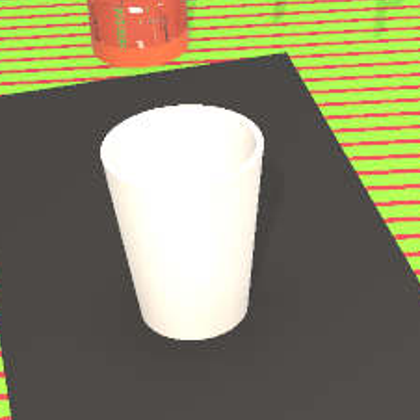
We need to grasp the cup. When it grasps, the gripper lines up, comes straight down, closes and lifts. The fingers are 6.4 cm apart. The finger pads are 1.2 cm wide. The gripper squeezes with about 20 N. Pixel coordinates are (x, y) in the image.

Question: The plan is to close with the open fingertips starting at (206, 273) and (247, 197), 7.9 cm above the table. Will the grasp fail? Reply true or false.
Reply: true
